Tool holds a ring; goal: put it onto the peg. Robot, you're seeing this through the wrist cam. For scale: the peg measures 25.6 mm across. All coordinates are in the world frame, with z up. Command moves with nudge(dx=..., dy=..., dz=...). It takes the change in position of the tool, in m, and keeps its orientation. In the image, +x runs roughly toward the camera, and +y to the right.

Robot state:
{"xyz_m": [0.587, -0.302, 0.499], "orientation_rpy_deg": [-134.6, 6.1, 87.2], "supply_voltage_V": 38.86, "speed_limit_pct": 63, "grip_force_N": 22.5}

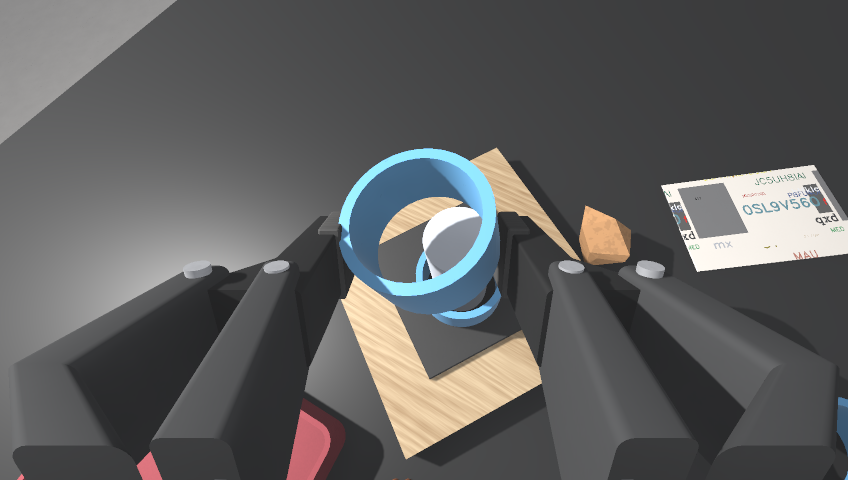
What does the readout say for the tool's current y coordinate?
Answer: -0.302
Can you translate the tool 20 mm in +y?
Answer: nudge(dx=0.000, dy=0.020, dz=0.000)
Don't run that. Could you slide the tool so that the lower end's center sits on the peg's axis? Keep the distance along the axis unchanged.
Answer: nudge(dx=-0.009, dy=0.009, dz=0.000)
